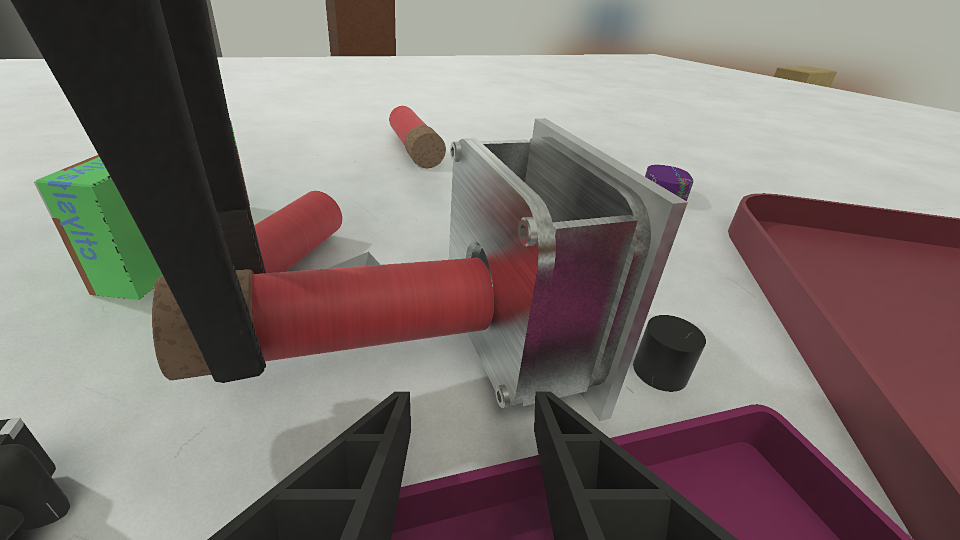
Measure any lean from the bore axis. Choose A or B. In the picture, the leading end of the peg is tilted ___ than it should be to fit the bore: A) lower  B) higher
A
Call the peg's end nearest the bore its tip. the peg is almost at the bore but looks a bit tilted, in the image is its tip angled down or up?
its tip is angled down.
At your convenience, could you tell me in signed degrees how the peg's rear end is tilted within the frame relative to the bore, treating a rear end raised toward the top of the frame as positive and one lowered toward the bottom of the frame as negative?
+2°
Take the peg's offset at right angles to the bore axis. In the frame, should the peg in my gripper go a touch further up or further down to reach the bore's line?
up
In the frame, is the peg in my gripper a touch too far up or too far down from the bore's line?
down
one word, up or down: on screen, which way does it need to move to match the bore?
up
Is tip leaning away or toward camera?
away
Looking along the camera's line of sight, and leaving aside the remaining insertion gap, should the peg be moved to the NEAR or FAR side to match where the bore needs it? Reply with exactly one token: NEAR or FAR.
FAR
